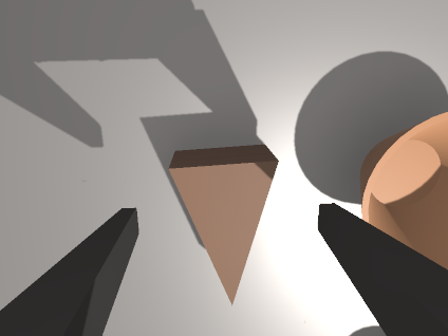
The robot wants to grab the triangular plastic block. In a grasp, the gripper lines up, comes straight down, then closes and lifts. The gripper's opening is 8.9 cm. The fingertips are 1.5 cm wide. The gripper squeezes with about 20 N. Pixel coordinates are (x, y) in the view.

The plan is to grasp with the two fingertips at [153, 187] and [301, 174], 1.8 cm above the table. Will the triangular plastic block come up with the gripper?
Yes
